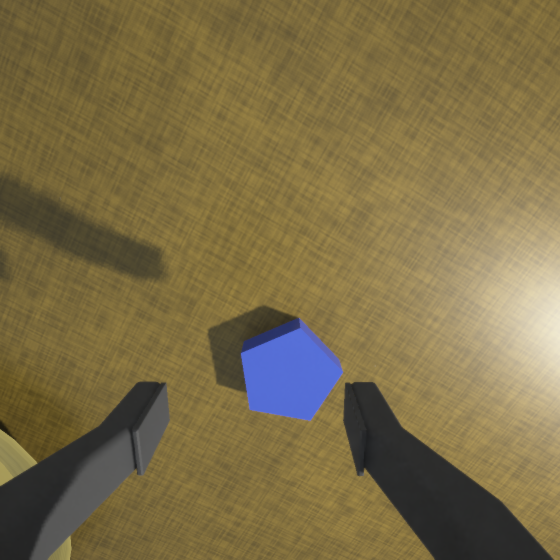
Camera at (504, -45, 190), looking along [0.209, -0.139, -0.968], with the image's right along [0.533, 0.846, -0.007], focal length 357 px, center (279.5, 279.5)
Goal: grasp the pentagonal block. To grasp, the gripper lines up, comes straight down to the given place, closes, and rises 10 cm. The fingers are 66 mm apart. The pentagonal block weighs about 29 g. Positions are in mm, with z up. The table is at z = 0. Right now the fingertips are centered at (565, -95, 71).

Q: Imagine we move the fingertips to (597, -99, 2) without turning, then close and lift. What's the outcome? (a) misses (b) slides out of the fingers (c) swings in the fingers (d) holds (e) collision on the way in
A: d
